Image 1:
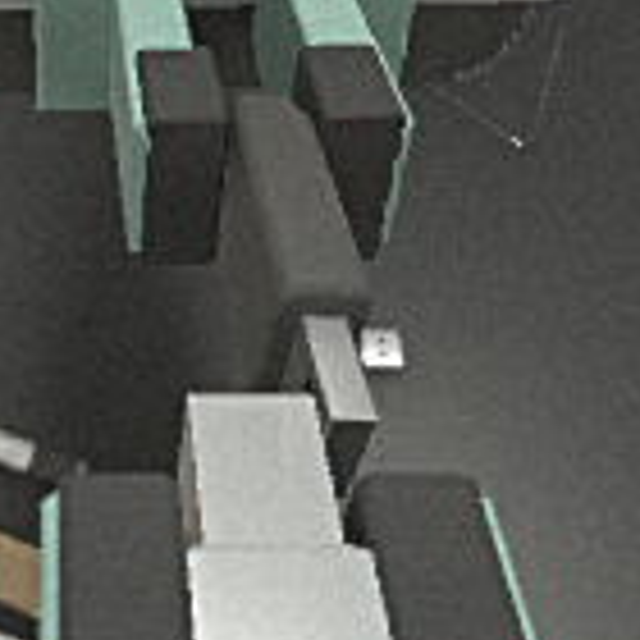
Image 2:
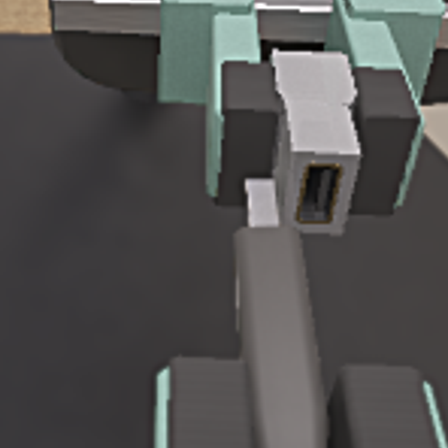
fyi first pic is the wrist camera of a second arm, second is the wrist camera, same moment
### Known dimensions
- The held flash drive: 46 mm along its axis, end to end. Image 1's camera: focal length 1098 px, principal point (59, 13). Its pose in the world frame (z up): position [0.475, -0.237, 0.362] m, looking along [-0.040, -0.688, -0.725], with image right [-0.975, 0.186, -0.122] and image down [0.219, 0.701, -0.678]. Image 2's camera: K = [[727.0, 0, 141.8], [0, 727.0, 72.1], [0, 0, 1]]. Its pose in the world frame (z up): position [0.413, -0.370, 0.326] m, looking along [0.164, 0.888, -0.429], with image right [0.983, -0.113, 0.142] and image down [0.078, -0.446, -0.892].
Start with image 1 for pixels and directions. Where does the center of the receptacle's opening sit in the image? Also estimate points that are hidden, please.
(239, 452)

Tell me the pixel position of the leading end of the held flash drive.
(339, 459)

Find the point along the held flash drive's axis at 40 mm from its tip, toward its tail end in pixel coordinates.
(260, 172)

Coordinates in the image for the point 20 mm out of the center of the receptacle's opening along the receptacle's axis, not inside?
(215, 277)

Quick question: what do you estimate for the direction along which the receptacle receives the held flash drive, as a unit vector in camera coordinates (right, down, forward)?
[0.00, 0.61, -0.79]

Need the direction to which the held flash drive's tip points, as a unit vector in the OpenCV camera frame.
[0.03, 0.55, -0.84]

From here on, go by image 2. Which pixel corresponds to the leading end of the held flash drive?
(259, 203)

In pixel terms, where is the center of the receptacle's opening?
(318, 194)

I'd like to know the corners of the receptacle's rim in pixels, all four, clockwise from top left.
(308, 165), (339, 167), (327, 221), (298, 219)

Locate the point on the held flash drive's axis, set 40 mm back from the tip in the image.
(285, 447)

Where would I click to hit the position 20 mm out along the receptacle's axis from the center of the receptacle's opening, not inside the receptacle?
(335, 292)

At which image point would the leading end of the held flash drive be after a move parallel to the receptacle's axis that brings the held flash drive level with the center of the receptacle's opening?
(259, 200)

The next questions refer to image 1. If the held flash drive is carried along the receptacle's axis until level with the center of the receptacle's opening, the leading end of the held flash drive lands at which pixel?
(340, 466)

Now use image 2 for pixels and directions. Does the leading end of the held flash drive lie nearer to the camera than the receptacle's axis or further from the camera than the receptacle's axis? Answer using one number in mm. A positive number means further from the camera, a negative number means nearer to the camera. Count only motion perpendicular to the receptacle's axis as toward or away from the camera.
0.2

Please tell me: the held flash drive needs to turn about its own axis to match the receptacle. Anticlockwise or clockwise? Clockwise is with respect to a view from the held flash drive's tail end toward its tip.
clockwise

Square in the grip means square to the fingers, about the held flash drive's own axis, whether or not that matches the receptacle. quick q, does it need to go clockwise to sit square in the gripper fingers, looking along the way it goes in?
yes

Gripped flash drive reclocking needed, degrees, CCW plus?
-6°

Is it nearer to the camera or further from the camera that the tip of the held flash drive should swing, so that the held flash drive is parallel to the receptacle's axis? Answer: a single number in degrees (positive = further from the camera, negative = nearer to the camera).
5

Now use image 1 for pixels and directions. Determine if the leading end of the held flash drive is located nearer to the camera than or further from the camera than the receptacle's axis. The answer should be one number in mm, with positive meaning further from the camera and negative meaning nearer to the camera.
4.3

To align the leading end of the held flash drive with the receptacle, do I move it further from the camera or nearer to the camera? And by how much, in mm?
nearer, 4.3 mm

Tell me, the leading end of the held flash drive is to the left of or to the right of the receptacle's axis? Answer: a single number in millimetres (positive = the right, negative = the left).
8.8

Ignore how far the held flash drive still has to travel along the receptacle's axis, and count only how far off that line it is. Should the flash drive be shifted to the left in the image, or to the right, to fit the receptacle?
It should be shifted to the left.
